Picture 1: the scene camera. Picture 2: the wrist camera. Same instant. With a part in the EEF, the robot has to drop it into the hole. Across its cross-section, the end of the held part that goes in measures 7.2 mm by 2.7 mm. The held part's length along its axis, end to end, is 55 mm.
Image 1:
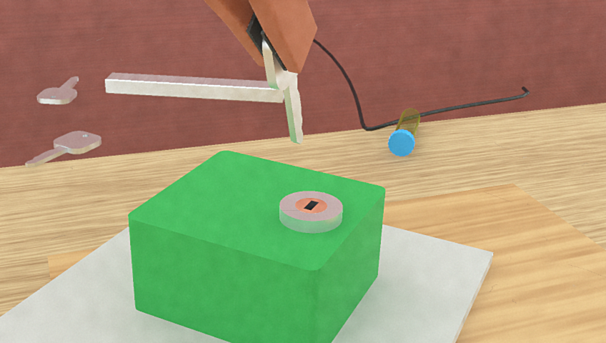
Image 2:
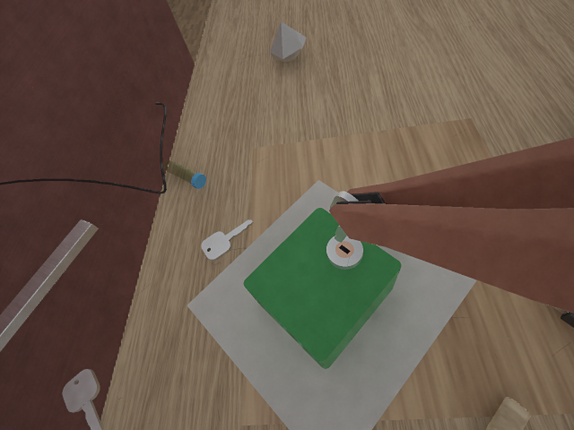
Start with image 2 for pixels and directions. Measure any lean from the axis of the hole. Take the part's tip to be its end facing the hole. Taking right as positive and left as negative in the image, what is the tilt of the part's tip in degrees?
-12°
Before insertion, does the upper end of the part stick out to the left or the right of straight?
right
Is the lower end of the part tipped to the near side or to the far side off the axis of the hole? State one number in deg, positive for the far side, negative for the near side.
12
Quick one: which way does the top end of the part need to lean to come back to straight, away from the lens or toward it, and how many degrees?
Away from the lens, 12°
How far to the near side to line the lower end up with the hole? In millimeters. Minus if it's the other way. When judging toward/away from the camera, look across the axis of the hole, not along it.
-5
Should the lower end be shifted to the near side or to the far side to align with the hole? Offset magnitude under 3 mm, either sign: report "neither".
far side
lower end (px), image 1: [298, 141]
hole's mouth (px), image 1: [311, 205]
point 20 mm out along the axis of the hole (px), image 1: [313, 160]
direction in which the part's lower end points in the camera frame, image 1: [0.11, 0.76, 0.65]
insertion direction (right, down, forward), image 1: [-0.03, 0.90, 0.43]
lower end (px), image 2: [337, 238]
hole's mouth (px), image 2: [344, 249]
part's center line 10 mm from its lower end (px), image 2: [340, 234]
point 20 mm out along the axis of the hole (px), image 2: [344, 236]
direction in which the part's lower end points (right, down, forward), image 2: [-0.05, 0.34, 0.94]
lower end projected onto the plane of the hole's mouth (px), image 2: [338, 255]
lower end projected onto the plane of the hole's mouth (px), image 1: [296, 201]
